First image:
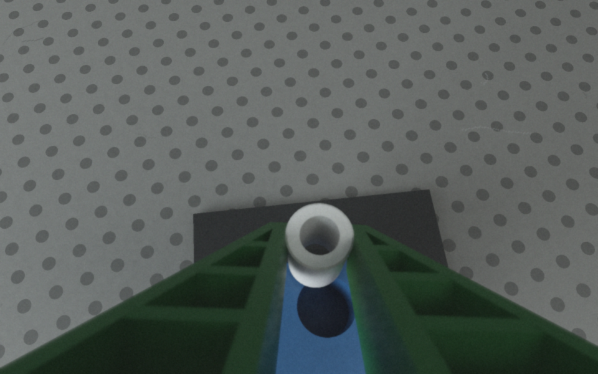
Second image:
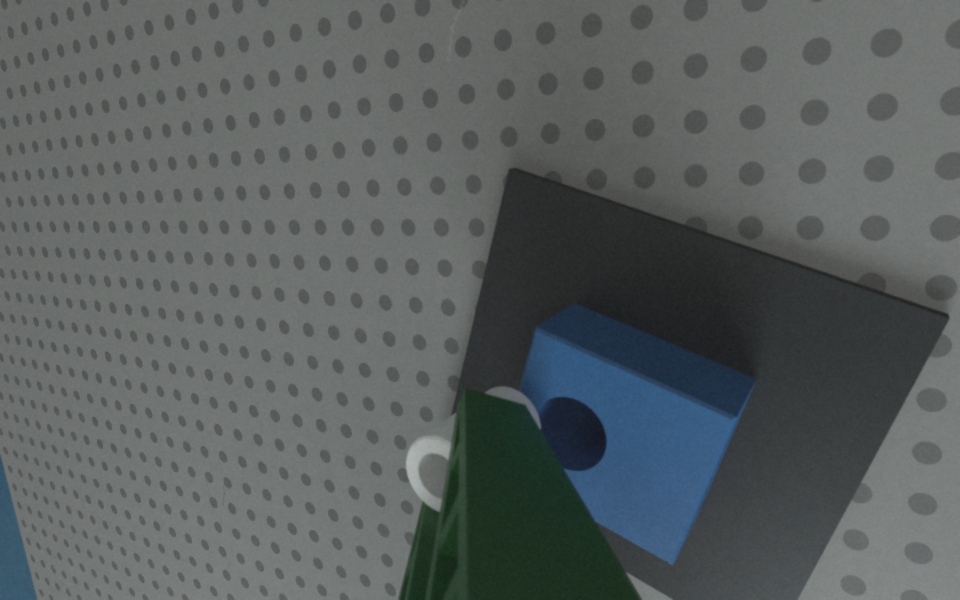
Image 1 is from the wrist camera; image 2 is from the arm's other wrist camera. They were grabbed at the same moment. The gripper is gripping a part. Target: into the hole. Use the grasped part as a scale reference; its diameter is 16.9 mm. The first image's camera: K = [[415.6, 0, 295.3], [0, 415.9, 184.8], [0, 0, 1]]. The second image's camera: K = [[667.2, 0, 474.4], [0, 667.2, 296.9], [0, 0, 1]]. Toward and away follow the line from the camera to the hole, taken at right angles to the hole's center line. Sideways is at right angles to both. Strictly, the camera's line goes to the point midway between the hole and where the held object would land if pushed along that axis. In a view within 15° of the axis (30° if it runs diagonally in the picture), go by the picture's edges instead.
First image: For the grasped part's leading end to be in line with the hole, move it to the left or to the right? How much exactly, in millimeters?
Right, 3.3 mm

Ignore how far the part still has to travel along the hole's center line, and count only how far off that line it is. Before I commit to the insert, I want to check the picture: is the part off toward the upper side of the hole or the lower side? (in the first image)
It's off toward the upper side in the picture.

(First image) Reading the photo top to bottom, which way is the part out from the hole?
Toward the top
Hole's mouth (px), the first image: [326, 306]
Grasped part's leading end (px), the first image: [315, 259]
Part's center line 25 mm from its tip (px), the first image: [318, 239]
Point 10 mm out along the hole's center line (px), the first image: [328, 302]
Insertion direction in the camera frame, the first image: [0.01, 0.37, 0.93]
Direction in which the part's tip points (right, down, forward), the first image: [0.01, 0.37, 0.93]
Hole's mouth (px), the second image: [568, 434]
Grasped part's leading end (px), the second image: [508, 420]
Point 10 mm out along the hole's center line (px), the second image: [550, 452]
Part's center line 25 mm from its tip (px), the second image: [450, 467]
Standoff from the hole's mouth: 3.9 mm
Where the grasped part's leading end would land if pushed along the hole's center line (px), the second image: [515, 414]
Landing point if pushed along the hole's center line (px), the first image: [315, 262]

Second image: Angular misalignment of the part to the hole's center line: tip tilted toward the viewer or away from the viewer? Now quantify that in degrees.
0.0 deg
